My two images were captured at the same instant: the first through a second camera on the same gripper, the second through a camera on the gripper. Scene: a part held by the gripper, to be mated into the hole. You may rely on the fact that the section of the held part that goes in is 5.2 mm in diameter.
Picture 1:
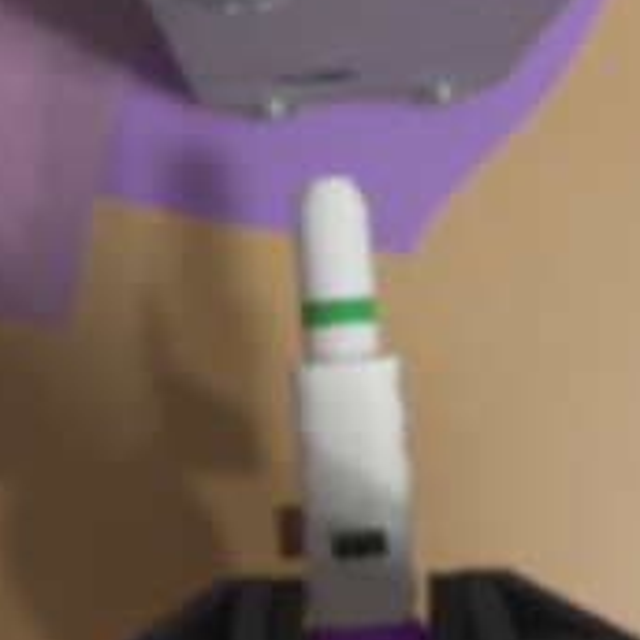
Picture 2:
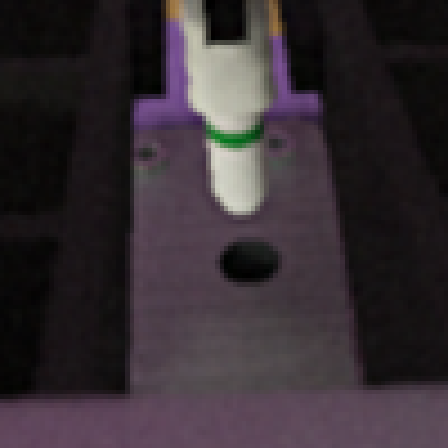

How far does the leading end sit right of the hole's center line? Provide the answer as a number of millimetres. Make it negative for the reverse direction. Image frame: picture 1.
0.1
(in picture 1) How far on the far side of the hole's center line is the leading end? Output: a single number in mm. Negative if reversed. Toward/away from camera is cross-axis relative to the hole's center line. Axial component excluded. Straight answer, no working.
0.1
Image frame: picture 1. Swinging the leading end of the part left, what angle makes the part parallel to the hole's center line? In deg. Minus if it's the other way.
0
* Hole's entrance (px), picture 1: (315, 78)
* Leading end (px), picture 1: (325, 181)
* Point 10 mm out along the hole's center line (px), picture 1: (327, 219)
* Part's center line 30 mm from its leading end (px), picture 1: (363, 608)
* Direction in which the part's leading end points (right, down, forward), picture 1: [-0.09, -1.00, 0.02]
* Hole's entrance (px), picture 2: (249, 261)
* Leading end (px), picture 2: (242, 200)
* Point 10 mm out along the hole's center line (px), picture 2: (241, 178)
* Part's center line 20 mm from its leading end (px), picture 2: (226, 23)
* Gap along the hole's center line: 7.3 mm
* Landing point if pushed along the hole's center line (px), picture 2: (248, 260)
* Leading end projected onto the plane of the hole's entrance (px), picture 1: (316, 78)
